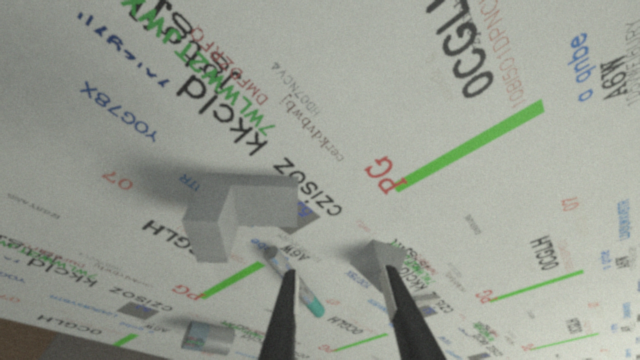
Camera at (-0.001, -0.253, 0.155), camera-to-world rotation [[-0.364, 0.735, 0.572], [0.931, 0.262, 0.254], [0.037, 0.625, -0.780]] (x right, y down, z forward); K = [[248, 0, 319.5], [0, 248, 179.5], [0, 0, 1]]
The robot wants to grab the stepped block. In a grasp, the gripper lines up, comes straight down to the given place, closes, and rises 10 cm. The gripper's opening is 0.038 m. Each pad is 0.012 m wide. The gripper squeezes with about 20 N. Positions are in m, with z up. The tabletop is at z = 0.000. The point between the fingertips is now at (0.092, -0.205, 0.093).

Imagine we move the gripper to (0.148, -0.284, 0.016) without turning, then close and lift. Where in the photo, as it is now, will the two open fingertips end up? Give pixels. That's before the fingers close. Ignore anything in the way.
(176, 200) and (227, 198)

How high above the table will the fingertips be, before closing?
0.016 m

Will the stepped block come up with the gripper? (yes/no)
no
